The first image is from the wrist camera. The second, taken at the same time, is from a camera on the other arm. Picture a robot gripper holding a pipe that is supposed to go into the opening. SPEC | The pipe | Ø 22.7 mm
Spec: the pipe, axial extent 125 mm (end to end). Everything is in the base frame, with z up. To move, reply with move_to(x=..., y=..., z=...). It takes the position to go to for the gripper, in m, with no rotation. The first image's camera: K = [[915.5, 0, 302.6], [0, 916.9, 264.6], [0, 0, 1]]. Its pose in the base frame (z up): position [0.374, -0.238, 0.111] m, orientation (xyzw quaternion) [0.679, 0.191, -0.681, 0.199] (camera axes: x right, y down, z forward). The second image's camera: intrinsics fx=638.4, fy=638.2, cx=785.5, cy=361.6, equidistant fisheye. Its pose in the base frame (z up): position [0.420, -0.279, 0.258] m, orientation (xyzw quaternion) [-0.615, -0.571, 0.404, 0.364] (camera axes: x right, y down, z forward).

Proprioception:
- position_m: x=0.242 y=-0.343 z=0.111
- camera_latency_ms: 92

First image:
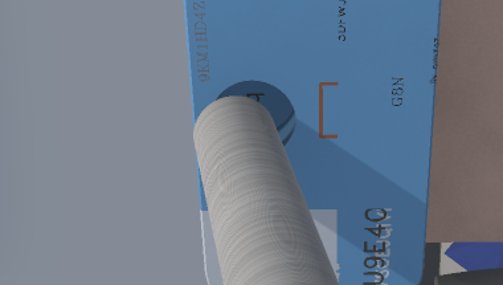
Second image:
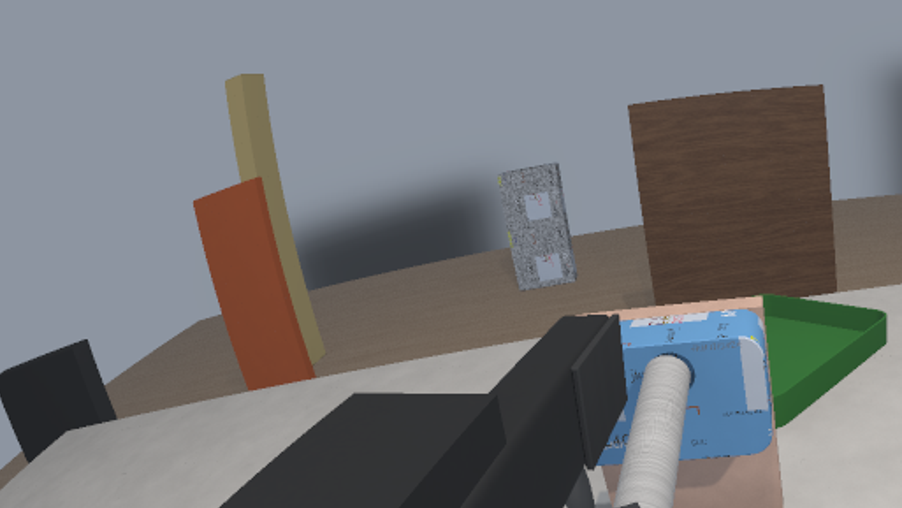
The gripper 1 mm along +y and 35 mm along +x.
move_to(x=0.277, y=-0.342, z=0.111)
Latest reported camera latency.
92 ms
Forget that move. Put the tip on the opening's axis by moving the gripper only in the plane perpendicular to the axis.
move_to(x=0.242, y=-0.343, z=0.106)
